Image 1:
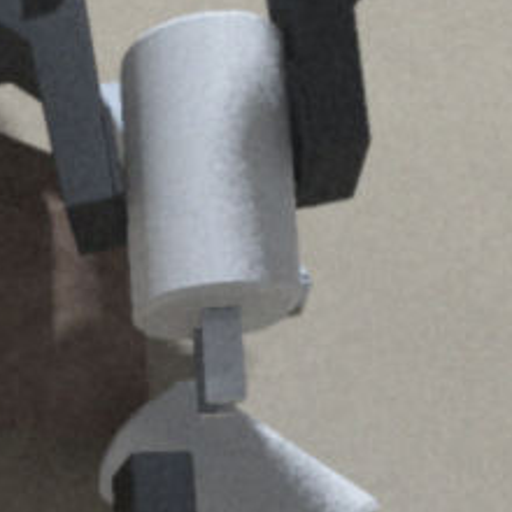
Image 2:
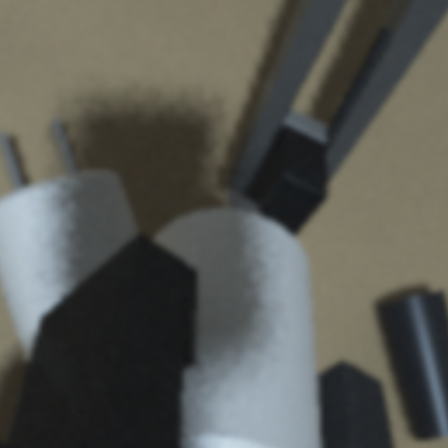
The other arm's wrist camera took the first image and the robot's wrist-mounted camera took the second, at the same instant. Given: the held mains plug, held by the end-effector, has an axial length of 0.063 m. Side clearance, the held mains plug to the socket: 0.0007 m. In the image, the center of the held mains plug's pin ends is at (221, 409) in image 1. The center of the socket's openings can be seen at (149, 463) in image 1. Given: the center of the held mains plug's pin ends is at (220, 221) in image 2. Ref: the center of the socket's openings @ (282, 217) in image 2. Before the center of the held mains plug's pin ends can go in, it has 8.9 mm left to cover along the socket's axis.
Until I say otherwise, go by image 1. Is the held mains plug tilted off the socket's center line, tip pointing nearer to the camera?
No

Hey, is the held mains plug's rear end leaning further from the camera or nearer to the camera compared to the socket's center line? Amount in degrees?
5° nearer

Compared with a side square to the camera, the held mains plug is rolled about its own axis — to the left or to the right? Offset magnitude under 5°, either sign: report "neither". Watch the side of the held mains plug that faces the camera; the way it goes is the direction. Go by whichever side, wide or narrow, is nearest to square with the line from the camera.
Right
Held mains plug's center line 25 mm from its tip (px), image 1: (211, 266)
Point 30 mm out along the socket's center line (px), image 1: (137, 294)
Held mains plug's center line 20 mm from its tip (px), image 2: (215, 296)
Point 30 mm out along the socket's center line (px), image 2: (276, 334)
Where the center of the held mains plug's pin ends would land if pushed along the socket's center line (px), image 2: (224, 190)
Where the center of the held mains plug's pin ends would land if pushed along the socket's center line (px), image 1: (225, 461)

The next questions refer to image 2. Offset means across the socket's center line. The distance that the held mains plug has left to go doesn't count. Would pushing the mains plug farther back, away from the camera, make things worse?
No

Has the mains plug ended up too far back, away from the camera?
No

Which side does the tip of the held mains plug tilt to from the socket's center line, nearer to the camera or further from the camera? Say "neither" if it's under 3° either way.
Further
